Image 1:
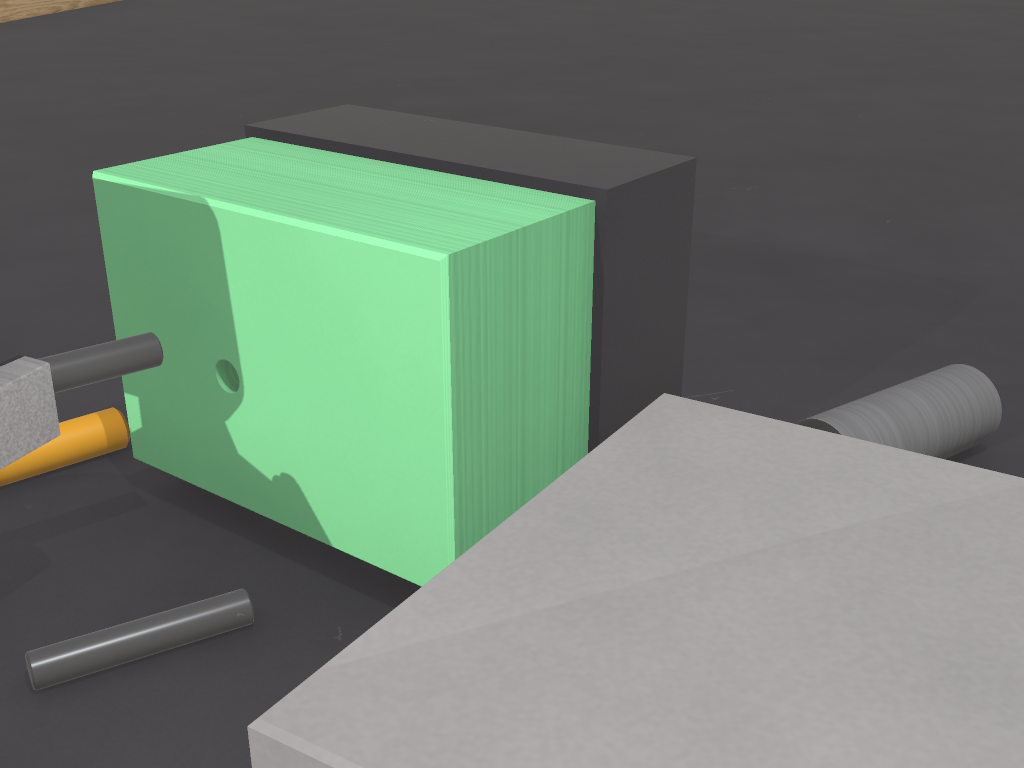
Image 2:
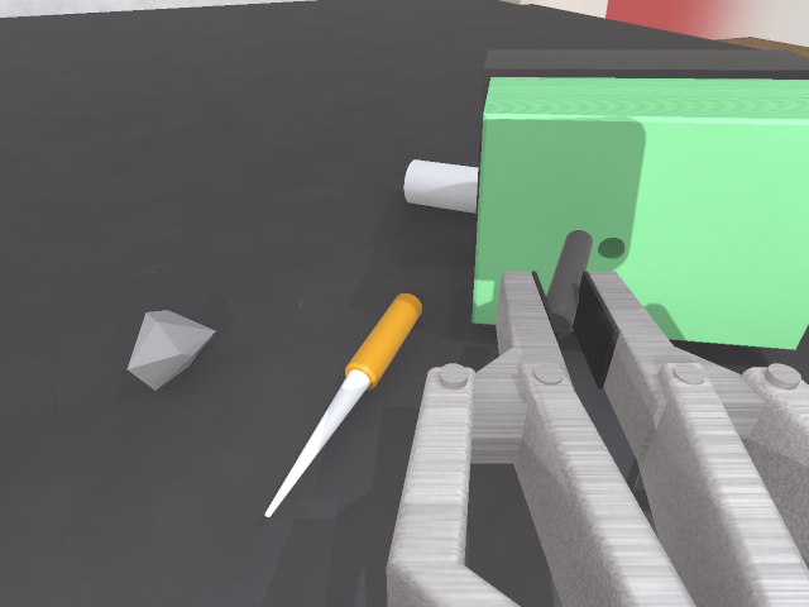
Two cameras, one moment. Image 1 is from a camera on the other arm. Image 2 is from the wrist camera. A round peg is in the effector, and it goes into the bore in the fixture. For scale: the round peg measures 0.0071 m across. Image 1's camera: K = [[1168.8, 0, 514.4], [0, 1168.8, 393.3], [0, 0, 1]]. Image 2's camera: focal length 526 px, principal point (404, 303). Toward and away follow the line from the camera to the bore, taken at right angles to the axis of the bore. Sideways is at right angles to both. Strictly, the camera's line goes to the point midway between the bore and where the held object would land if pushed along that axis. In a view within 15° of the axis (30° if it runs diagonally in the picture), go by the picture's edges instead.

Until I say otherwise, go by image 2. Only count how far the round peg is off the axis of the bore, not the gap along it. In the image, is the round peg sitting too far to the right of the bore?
No
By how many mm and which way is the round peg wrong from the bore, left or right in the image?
7.6 mm left
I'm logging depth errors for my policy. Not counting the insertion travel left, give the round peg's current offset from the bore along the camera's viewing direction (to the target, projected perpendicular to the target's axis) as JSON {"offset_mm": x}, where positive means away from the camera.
{"offset_mm": -9.5}
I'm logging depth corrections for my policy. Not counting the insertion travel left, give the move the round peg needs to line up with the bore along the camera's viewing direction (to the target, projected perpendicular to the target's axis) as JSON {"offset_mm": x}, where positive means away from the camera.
{"offset_mm": 9.5}
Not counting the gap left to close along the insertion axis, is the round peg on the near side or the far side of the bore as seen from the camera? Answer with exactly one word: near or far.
near
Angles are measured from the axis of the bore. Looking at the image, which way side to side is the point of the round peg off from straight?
Right
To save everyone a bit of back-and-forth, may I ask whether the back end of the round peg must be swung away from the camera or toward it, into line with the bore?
Away
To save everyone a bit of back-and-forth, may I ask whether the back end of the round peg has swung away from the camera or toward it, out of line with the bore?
Toward
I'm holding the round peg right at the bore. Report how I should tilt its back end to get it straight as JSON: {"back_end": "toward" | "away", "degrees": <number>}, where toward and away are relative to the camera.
{"back_end": "away", "degrees": 5}
